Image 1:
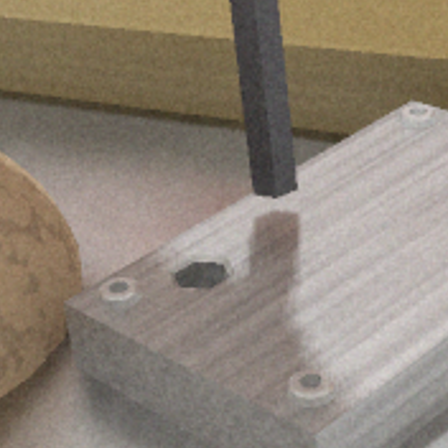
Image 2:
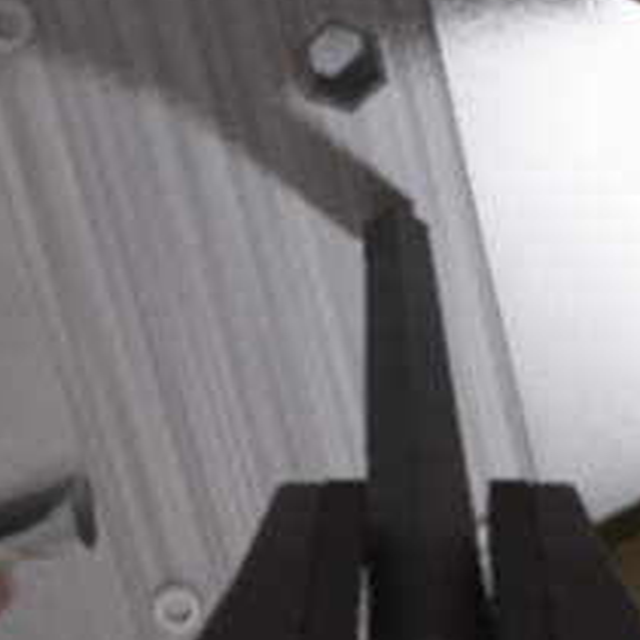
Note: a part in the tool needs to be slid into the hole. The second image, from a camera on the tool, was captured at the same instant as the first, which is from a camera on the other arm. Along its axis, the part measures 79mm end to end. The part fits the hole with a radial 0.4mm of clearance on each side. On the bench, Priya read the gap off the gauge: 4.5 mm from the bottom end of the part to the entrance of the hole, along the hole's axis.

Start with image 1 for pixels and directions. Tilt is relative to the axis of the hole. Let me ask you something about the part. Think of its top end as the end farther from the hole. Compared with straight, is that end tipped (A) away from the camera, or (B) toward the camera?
A
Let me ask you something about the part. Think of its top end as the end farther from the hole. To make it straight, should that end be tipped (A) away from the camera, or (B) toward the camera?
B
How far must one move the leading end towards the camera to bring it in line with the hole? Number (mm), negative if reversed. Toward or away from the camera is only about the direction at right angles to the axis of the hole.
+12.7
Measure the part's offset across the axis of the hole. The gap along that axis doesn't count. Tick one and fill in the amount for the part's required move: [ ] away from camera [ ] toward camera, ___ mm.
Toward camera, 12.7 mm
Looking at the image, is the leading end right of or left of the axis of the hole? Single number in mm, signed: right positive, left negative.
+11.4
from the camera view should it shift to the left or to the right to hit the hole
to the left
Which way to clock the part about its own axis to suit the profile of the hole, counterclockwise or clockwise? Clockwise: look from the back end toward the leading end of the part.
counterclockwise
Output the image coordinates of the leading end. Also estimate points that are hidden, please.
(275, 188)
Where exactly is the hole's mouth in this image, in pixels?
(201, 271)
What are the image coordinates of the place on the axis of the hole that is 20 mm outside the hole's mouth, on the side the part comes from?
(184, 138)
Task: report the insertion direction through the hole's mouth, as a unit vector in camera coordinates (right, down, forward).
[0.12, 0.84, 0.54]
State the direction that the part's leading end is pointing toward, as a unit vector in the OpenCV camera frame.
[0.14, 0.85, 0.50]
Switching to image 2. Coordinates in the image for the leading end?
(395, 240)
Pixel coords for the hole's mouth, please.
(340, 66)
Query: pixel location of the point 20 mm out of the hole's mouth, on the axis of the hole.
(328, 107)
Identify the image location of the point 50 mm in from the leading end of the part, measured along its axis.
(413, 453)
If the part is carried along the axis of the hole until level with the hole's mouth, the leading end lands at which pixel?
(396, 227)
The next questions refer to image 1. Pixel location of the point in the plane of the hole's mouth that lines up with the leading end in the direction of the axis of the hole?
(277, 216)
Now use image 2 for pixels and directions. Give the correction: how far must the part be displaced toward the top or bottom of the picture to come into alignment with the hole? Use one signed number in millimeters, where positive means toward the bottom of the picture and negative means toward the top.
-16.2 mm
